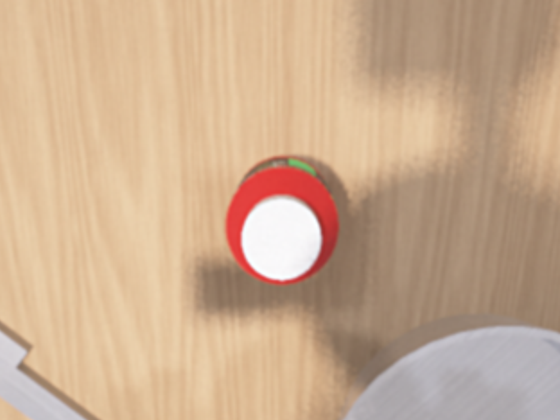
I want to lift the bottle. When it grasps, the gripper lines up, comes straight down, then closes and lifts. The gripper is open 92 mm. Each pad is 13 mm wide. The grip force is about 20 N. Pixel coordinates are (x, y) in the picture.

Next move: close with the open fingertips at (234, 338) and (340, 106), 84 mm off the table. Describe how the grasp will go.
It's held firmly, and lifts cleanly.
